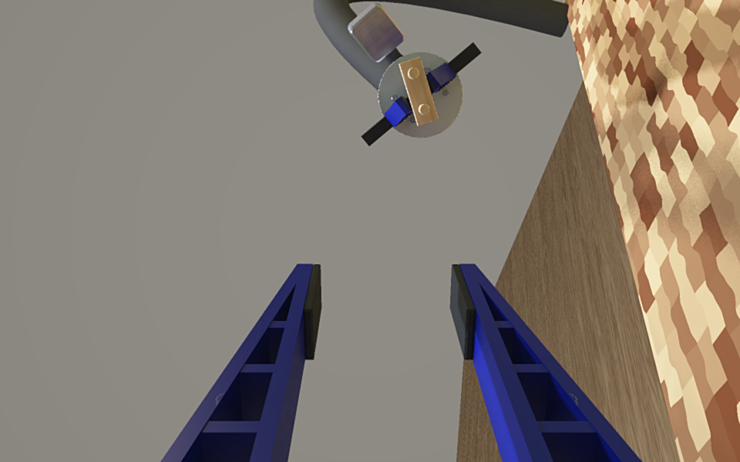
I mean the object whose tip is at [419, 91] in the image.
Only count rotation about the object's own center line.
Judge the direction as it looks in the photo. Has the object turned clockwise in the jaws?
Yes
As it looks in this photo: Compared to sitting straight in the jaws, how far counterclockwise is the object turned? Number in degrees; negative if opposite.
-22
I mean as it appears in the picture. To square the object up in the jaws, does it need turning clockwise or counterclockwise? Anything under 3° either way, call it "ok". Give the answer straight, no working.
Counterclockwise
